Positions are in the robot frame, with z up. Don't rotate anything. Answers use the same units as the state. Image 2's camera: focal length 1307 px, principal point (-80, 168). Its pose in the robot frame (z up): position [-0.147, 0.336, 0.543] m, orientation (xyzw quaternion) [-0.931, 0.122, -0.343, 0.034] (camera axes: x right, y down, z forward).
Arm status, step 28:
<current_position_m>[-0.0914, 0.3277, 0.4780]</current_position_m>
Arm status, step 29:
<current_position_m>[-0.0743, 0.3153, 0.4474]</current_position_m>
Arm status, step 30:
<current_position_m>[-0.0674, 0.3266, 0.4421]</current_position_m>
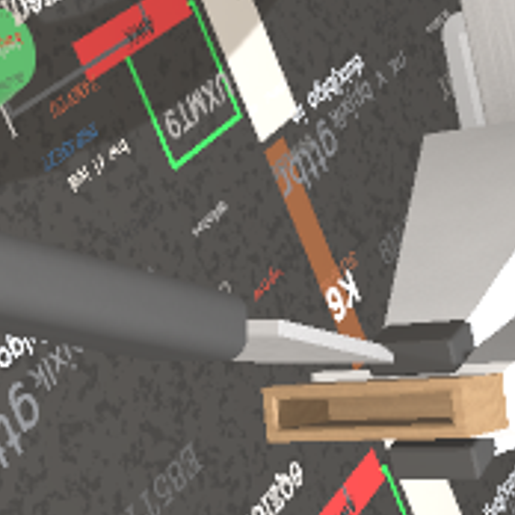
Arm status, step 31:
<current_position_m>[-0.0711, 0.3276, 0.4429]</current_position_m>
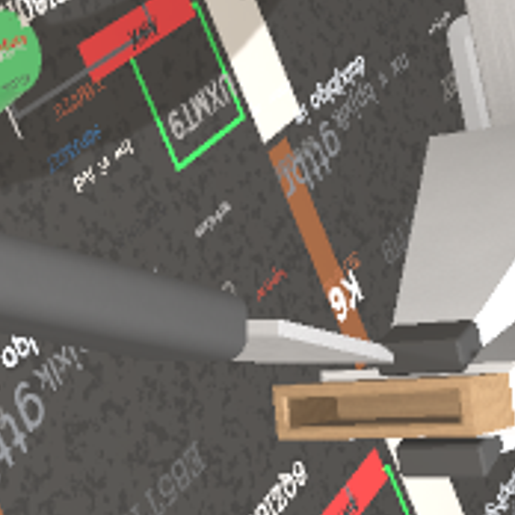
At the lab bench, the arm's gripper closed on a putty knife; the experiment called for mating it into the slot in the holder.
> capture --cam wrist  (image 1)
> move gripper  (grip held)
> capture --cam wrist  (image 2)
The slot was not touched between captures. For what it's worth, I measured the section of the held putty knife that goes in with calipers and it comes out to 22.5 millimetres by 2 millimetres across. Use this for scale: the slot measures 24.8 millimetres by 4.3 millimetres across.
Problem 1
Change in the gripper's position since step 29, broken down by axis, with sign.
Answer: [0.0032, 0.0123, -0.0045]
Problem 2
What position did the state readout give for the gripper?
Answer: [-0.0711, 0.3276, 0.4429]
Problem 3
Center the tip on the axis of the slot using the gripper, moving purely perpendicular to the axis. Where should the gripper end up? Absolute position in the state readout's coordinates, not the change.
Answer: [-0.0725, 0.3202, 0.4457]
